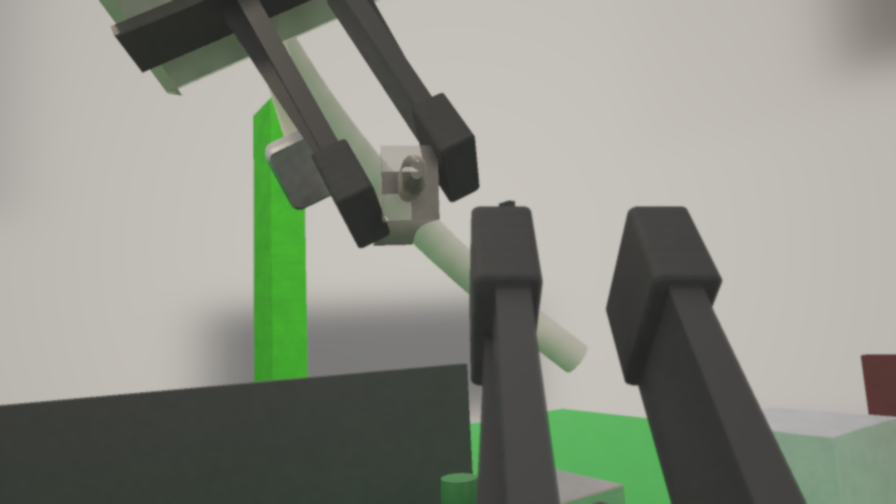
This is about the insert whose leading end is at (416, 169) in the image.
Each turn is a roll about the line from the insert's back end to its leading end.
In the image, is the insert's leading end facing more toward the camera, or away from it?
Toward
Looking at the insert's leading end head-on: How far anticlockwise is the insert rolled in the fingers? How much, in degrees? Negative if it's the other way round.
-26
